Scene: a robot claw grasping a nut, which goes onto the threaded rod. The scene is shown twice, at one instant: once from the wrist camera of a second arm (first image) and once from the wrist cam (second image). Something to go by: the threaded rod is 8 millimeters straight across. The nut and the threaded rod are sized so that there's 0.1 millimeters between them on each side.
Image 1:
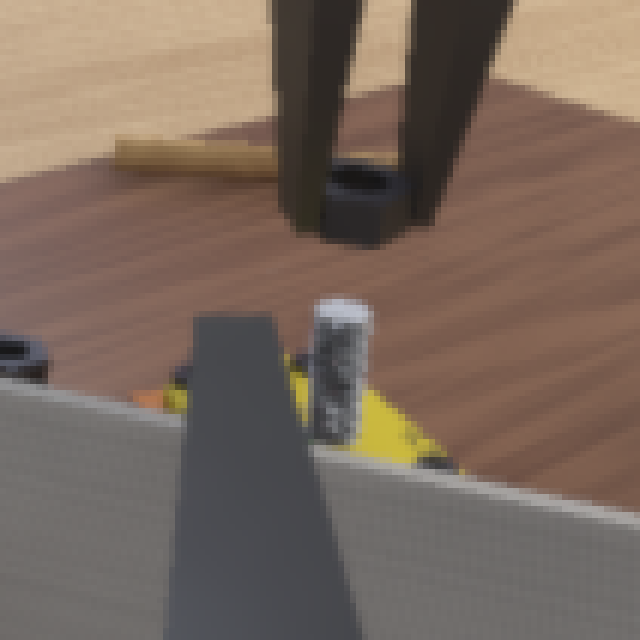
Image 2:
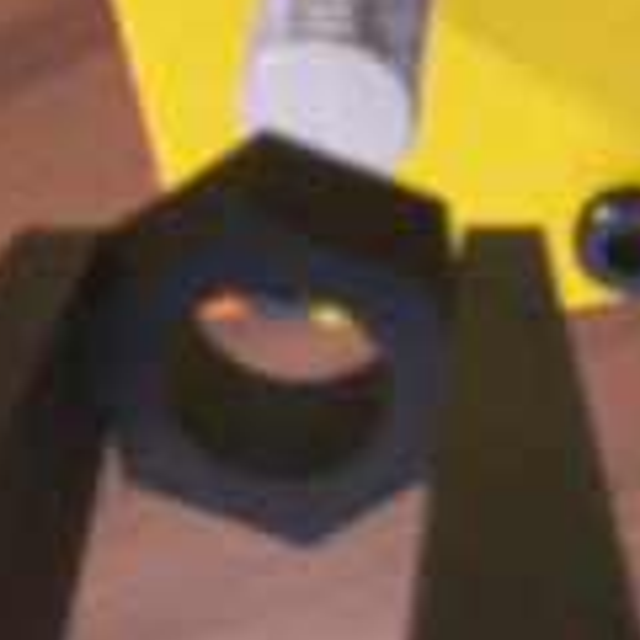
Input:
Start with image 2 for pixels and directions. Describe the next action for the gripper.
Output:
Tilt the nut's tail end 2.0 degrees to the right and 7.1 degrees away from the viewer, pivoting on its leading end. Then guide it straight on.
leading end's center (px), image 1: (352, 226)
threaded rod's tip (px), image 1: (343, 310)
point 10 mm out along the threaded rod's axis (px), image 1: (349, 239)
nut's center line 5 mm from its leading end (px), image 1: (357, 191)
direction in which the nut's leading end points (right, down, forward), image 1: [-0.13, 0.85, 0.51]
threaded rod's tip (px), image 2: (326, 116)
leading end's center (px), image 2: (297, 291)
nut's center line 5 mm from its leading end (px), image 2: (281, 362)
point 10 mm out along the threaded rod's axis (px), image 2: (304, 262)
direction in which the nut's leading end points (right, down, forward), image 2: [0.01, -0.54, 0.84]
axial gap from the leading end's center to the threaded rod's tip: 12 mm
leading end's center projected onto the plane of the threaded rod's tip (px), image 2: (324, 114)
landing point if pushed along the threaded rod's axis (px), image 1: (344, 310)
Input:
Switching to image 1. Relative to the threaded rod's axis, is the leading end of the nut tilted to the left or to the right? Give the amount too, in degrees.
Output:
left, 3.5 degrees
